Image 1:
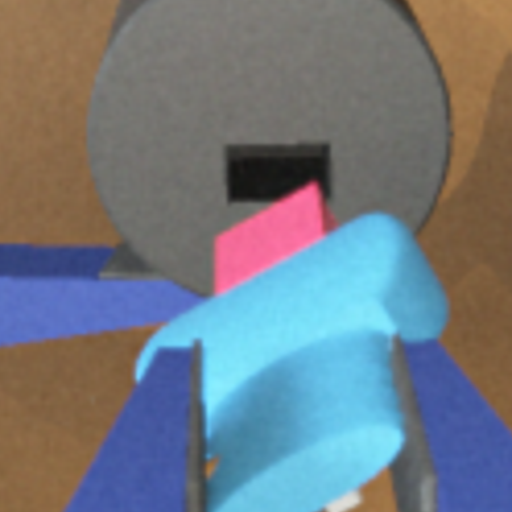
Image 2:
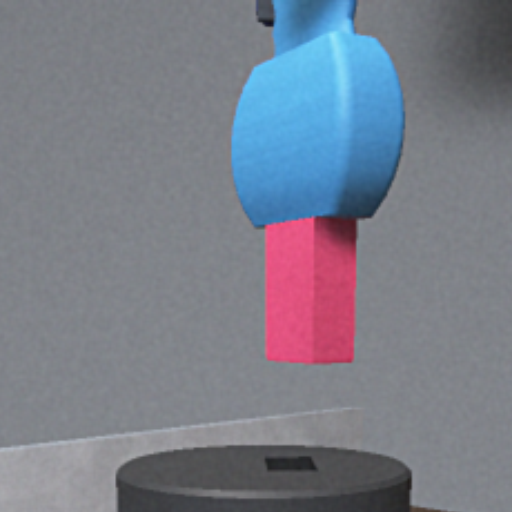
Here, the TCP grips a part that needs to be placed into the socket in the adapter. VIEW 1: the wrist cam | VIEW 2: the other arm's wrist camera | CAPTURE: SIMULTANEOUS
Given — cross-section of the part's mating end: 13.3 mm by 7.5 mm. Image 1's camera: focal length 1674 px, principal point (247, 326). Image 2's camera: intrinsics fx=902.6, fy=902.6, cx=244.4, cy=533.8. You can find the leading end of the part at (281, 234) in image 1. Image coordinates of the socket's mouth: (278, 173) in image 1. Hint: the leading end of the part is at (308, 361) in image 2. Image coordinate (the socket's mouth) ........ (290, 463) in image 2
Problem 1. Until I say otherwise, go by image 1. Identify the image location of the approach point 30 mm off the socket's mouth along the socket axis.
(286, 251)

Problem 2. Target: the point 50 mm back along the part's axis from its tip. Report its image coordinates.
(298, 412)

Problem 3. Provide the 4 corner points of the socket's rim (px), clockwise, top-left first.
(224, 145), (331, 142), (331, 200), (226, 203)

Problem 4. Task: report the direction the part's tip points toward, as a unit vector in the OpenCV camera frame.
[-0.01, -0.37, 0.93]

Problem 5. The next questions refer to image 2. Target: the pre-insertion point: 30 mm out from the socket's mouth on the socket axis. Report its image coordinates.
(291, 267)

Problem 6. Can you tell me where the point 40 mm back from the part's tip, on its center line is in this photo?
(312, 80)

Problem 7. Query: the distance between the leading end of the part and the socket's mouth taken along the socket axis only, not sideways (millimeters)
16.0 mm

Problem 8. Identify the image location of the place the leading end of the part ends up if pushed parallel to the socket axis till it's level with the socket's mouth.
(307, 463)

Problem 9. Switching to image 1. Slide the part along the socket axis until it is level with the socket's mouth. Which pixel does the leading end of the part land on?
(277, 194)

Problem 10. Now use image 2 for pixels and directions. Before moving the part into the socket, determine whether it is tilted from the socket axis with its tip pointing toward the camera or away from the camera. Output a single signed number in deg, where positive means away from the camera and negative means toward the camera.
0

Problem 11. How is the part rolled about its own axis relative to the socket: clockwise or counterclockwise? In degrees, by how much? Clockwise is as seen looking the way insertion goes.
Counterclockwise, 29°

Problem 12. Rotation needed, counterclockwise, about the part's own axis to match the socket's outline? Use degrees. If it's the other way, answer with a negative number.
-29

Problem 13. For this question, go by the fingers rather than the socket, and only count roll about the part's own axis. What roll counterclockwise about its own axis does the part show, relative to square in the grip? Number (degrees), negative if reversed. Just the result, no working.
29

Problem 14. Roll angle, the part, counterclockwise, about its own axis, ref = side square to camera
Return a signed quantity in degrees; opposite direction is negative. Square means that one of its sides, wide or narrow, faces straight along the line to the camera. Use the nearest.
33
